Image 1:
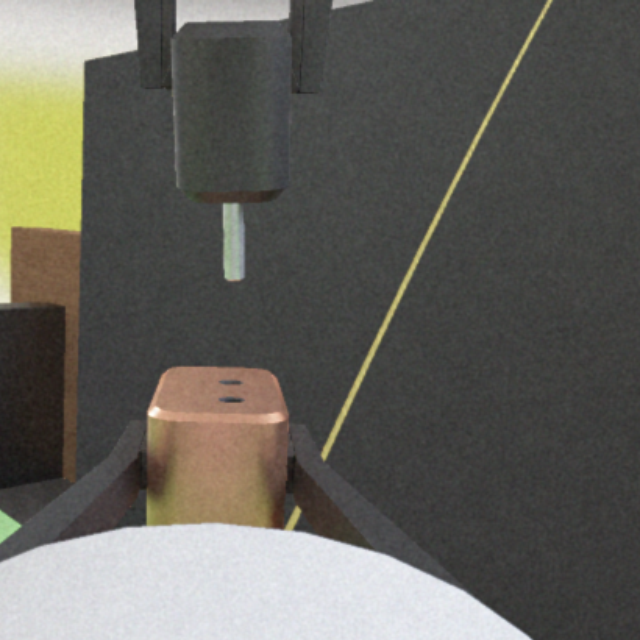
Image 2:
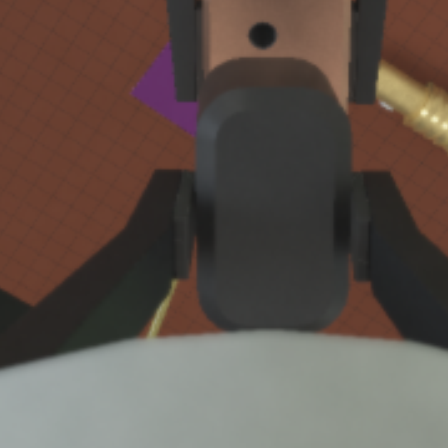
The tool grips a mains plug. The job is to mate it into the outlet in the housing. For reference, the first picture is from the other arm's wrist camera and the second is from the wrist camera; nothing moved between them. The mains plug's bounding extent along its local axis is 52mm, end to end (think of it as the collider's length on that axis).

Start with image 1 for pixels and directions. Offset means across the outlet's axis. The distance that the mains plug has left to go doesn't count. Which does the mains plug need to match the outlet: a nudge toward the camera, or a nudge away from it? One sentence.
It needs a nudge toward the camera.

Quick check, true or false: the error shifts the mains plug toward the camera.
False

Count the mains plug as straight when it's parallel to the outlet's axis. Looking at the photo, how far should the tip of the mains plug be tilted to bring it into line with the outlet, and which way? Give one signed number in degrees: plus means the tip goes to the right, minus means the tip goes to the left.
-3°

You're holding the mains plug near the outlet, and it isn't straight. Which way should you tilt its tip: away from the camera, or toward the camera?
toward

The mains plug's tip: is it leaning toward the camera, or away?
away

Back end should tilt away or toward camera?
away
